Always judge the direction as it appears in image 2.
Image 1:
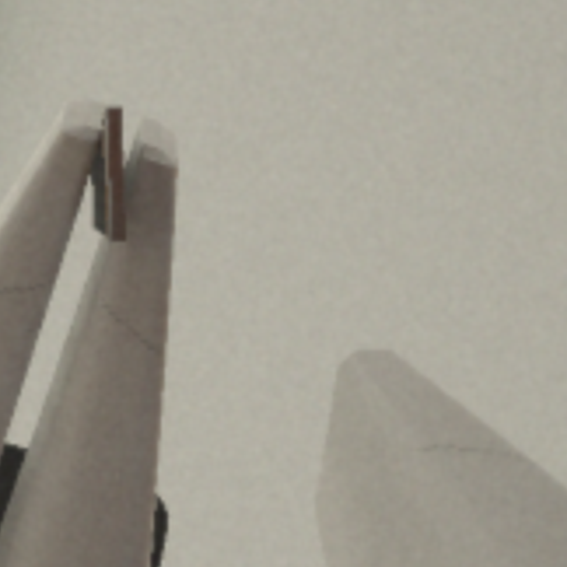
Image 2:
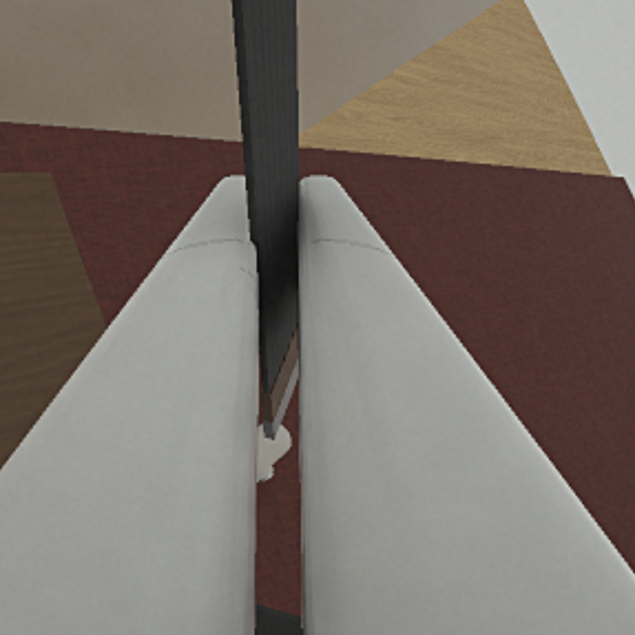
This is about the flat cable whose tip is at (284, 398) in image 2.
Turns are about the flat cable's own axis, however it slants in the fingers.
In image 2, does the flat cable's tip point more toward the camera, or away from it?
Away
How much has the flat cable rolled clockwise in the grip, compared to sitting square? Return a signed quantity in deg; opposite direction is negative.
19
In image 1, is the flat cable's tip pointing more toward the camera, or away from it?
Toward
